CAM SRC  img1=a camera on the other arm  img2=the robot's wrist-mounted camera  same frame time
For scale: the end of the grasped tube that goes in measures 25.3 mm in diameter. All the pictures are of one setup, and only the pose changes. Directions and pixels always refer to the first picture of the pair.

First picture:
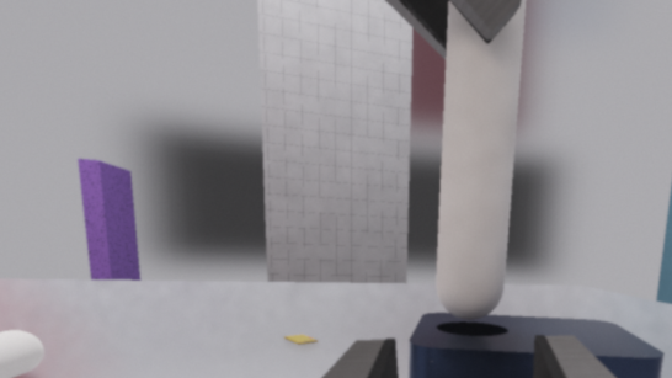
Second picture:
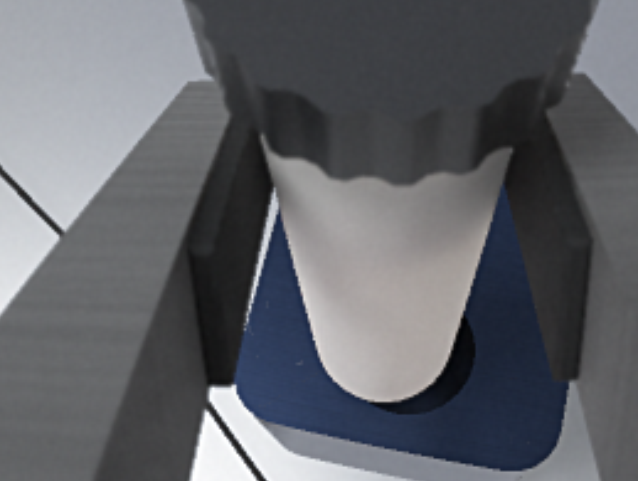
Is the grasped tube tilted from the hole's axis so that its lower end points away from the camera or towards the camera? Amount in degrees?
1° away
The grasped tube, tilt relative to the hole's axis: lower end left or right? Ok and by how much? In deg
1° left
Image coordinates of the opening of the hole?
(472, 328)

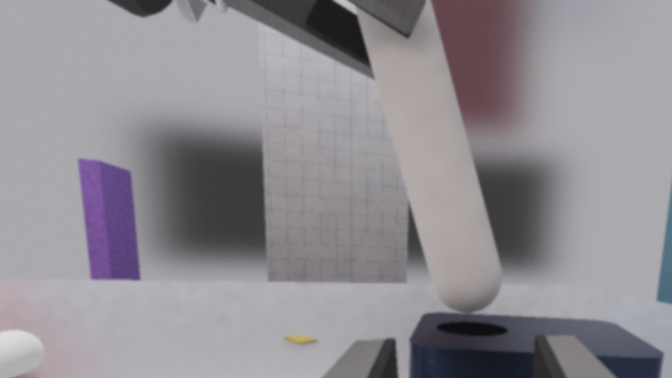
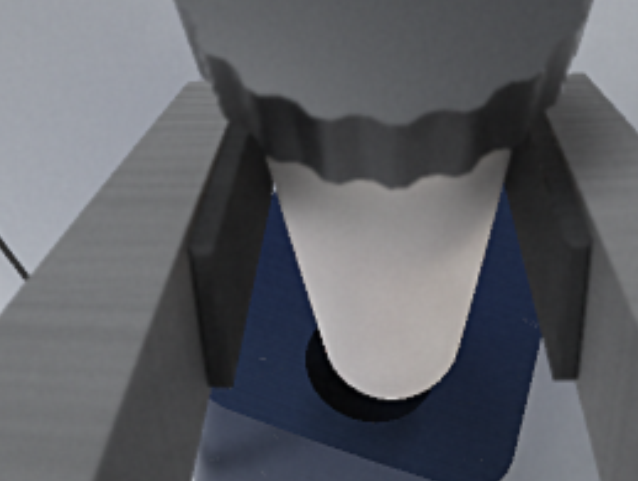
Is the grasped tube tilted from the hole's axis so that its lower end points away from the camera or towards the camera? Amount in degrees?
5° towards
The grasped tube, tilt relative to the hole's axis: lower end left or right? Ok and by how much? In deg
18° right
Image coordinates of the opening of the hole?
(472, 328)
